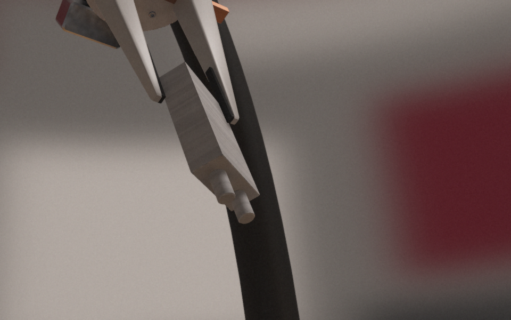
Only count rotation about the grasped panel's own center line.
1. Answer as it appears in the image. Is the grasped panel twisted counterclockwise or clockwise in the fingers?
Clockwise
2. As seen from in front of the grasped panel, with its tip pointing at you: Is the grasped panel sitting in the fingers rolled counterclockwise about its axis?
No
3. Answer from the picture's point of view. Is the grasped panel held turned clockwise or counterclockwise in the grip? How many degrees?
28° clockwise
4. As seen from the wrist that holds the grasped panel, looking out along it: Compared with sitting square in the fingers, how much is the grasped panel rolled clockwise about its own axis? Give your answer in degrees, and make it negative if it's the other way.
-28
